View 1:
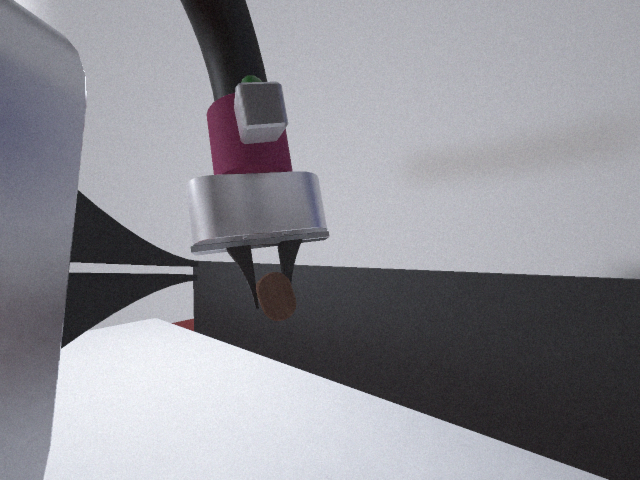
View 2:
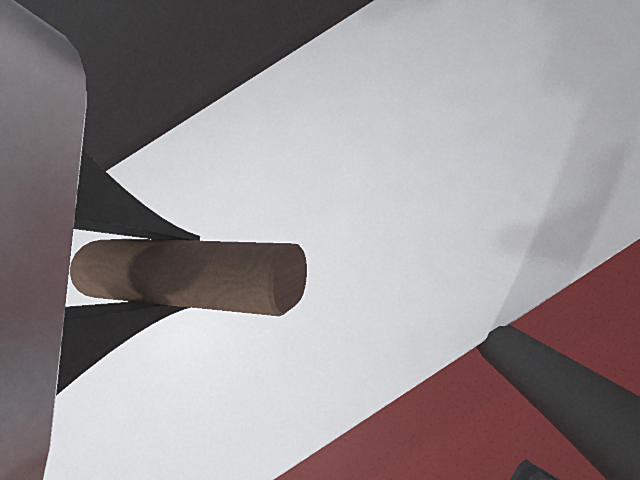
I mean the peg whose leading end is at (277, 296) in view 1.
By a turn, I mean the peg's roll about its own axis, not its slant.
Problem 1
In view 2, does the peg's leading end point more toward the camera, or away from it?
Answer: Toward
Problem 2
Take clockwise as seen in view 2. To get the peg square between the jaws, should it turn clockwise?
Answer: Yes
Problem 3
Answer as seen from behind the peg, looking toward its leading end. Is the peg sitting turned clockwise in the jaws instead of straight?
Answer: Yes
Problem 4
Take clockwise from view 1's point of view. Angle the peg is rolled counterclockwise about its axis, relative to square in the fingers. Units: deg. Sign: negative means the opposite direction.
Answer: 10
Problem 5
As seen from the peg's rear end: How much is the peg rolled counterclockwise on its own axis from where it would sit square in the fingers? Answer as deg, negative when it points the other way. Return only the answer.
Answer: -10
